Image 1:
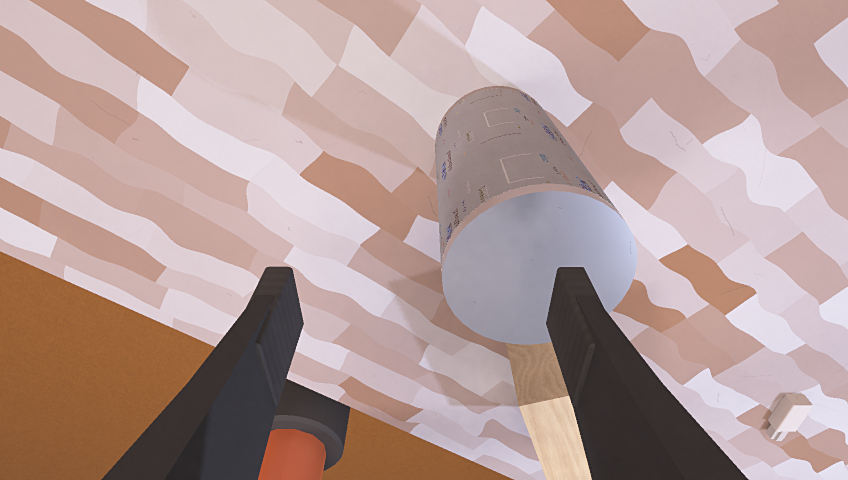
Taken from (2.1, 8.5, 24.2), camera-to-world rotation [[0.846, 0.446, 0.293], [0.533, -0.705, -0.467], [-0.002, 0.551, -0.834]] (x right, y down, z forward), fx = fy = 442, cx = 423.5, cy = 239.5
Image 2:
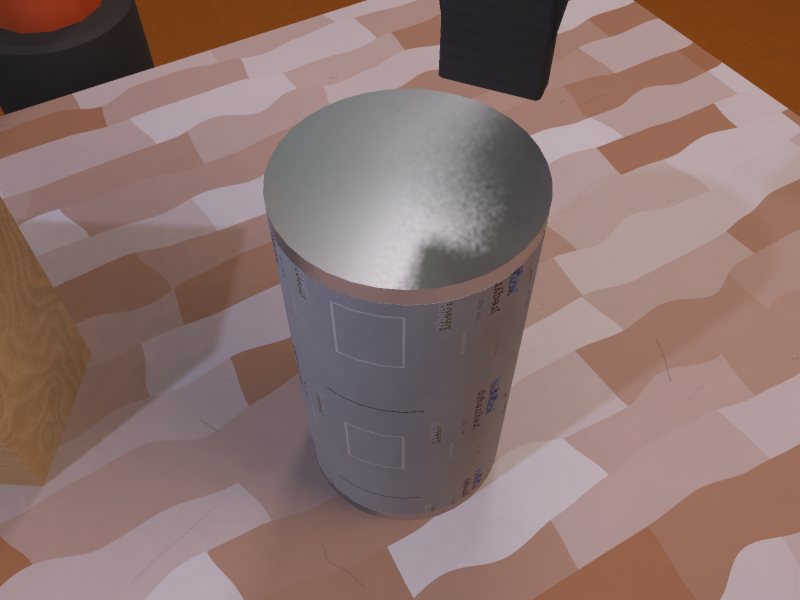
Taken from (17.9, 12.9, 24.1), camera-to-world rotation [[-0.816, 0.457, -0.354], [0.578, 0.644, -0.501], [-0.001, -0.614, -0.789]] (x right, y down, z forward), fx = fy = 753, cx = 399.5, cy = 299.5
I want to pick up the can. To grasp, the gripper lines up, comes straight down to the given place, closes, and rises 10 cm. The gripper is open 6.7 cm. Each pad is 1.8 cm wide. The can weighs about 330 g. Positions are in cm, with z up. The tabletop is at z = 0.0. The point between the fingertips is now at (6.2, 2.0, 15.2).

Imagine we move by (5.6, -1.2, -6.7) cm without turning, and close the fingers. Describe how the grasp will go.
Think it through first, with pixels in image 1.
Open fingertips: (441, 265) and (593, 265)
Their height above the table: 8.5 cm
Way in: clear.
The fingers overlap it by 3.7 cm from their tips.
Width at the pads: 6.0 cm
Once gripped, the pads press on it about 15° from head-on.
Weight: about 330 g
Center of mass: (509, 194), 2.4 cm horizontally from the middle of where it's gripped
The pads can hold that.
Answer: It's held firmly, and lifts cleanly.
